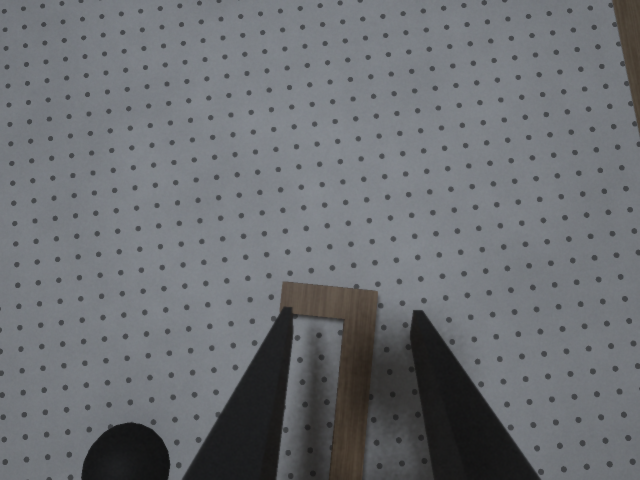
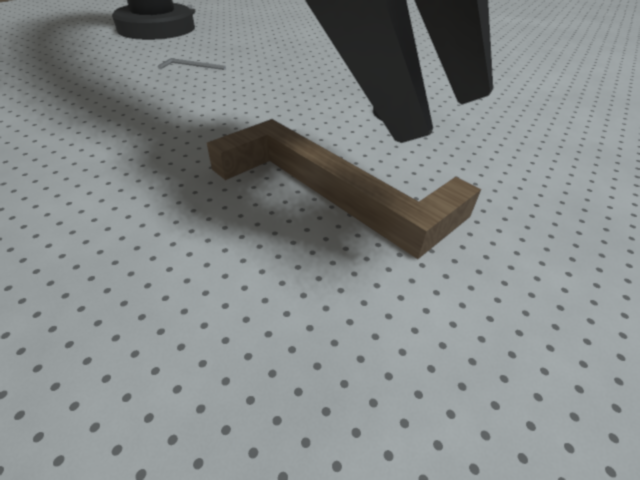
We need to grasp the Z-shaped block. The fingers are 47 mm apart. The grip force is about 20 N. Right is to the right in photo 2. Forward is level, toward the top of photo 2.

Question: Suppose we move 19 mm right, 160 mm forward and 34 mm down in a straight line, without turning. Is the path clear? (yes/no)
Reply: yes
